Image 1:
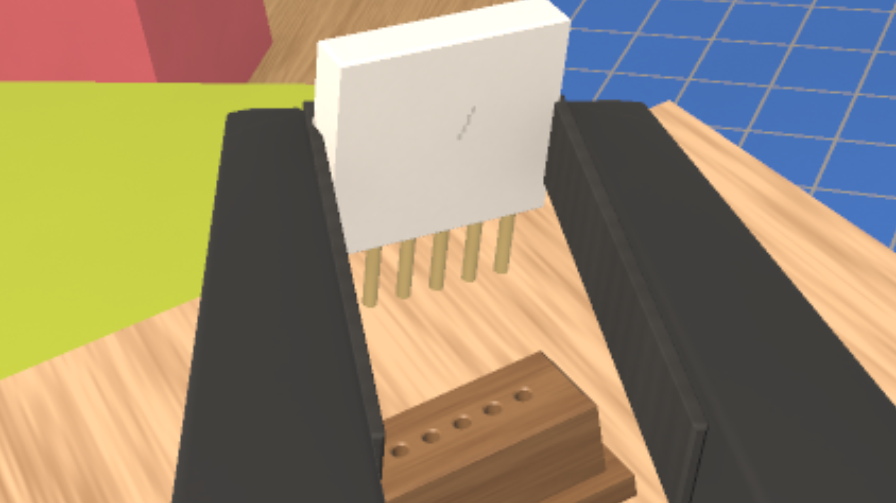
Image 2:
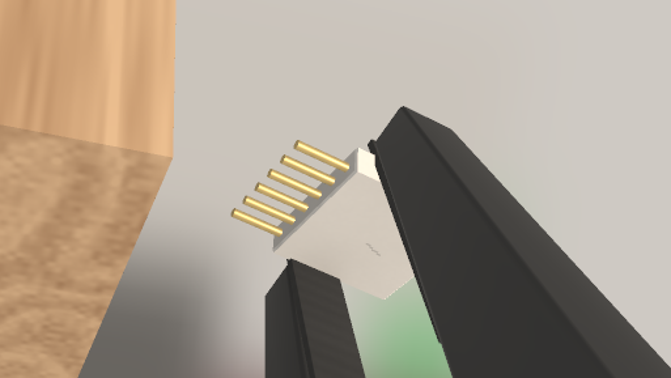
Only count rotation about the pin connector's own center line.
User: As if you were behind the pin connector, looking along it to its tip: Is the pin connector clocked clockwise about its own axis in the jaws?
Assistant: no
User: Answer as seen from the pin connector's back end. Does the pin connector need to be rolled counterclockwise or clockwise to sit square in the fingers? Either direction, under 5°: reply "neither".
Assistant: clockwise
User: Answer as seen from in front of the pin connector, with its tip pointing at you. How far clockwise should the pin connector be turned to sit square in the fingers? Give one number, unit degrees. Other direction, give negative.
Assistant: -19
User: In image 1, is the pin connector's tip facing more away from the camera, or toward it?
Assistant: away
